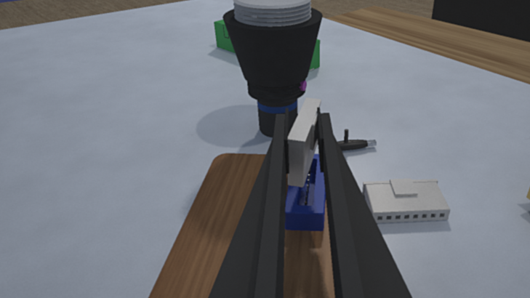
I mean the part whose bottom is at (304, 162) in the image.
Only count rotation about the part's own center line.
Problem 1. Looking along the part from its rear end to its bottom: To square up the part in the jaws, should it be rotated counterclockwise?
Yes

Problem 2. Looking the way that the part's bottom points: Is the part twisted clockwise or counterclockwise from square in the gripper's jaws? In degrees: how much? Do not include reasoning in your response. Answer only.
Clockwise, 13°

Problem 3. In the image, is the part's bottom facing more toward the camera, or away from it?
Away
